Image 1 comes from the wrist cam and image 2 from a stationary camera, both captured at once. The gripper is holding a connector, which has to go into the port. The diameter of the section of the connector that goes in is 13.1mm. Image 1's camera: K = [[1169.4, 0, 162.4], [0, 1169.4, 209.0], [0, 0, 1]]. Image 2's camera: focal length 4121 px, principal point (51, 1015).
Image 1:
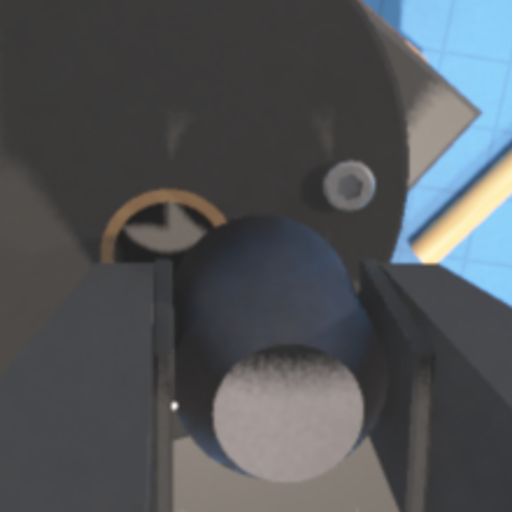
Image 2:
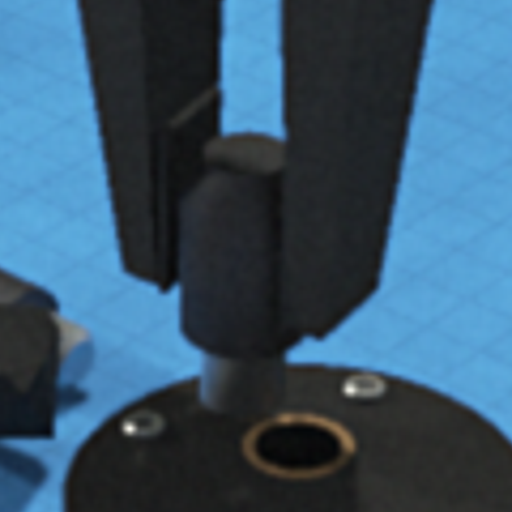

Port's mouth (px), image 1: (168, 255)
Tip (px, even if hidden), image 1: (250, 263)
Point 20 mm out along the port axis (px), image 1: (169, 307)
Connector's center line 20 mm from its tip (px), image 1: (264, 320)
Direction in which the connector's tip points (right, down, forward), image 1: [0.00, -0.25, 0.97]
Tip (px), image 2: (242, 404)
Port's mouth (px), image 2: (298, 446)
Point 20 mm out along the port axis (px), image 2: (301, 333)
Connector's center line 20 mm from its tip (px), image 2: (245, 290)
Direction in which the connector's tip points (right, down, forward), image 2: [0.01, 0.75, 0.66]
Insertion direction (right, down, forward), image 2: [0.01, 0.75, 0.66]
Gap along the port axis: 4 mm
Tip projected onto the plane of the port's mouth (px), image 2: (242, 427)
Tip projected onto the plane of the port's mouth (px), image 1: (247, 253)
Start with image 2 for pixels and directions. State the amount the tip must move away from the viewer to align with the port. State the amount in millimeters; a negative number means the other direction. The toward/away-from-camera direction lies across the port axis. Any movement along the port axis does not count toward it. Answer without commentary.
-5
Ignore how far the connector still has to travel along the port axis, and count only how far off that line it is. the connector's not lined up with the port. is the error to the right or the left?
to the left
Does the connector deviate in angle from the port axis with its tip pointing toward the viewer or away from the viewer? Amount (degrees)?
0 degrees
